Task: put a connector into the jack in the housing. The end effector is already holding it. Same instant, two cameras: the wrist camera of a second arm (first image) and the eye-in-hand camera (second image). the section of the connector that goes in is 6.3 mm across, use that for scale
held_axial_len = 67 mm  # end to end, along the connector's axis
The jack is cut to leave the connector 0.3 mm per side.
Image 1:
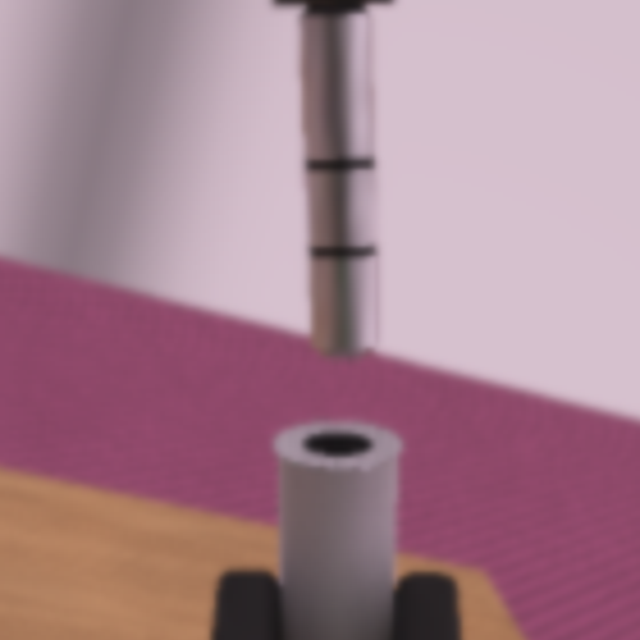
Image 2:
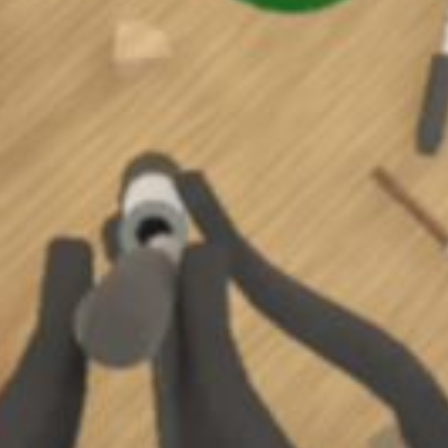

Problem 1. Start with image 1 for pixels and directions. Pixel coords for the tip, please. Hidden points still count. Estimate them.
[346, 354]
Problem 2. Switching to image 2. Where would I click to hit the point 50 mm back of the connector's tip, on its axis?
[129, 309]
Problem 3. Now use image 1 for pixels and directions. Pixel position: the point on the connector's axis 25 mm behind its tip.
[336, 66]
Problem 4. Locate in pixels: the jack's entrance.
[338, 444]
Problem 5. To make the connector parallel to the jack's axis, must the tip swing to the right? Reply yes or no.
no
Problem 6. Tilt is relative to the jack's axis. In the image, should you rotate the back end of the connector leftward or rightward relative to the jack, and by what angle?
Rightward, 2°
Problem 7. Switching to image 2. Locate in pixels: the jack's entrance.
[154, 234]
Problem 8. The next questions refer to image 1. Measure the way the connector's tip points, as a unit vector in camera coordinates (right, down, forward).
[0.03, 0.94, 0.34]
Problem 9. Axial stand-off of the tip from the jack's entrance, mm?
9.6 mm
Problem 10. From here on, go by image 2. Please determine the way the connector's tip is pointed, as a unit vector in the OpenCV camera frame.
[0.07, -0.14, 0.99]
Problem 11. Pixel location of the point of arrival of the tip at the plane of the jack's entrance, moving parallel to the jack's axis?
[163, 241]
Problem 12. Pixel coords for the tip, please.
[164, 253]
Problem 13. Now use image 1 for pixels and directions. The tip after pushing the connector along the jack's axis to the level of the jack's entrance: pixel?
[345, 452]
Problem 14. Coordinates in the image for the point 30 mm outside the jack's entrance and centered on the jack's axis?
[340, 121]
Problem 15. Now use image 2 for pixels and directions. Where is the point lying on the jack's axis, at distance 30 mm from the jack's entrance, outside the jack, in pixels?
[155, 275]
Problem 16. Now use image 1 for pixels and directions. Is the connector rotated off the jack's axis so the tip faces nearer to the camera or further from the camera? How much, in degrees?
nearer, 7°
